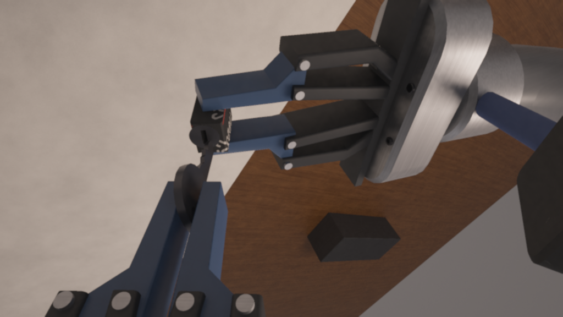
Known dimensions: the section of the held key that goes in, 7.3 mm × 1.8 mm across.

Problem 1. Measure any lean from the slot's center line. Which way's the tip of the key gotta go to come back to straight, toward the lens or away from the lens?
Toward
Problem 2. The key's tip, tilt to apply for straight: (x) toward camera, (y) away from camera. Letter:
x
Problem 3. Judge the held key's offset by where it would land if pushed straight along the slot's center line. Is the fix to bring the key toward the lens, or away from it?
Toward the lens, 1.9 mm.
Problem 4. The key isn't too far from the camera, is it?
Yes, it is.
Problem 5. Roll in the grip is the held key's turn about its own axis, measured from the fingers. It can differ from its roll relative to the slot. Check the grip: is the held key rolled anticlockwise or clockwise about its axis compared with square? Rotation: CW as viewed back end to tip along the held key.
Anticlockwise
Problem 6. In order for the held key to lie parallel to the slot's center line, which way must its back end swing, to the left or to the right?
Right
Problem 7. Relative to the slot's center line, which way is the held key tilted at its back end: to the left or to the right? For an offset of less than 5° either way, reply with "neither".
neither
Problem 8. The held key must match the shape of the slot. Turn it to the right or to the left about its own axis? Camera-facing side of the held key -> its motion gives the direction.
Right
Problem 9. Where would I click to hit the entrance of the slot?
(204, 137)
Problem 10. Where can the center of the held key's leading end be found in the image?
(209, 142)
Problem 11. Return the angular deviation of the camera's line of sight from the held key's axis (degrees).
34°
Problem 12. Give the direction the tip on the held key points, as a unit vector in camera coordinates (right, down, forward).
[-0.03, -0.58, 0.81]
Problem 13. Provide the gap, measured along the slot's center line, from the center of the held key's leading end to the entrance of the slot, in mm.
1.0 mm
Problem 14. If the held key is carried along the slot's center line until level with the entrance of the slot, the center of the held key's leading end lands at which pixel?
(210, 141)
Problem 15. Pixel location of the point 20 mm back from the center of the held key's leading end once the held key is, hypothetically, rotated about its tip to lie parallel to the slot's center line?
(203, 176)
